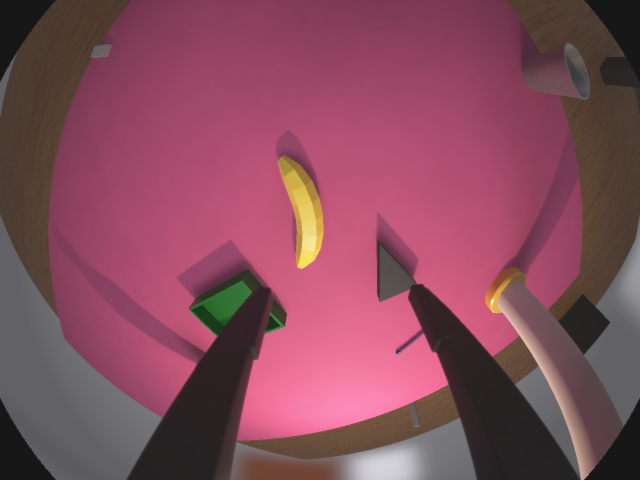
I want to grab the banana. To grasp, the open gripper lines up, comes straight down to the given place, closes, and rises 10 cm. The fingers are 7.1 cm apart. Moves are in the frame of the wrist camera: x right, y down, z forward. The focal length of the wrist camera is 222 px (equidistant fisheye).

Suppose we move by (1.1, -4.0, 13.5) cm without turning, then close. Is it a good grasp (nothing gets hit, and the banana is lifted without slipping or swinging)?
No

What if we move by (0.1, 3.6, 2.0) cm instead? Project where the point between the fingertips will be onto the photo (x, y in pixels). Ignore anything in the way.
(340, 341)

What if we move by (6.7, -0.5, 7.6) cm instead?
(408, 264)
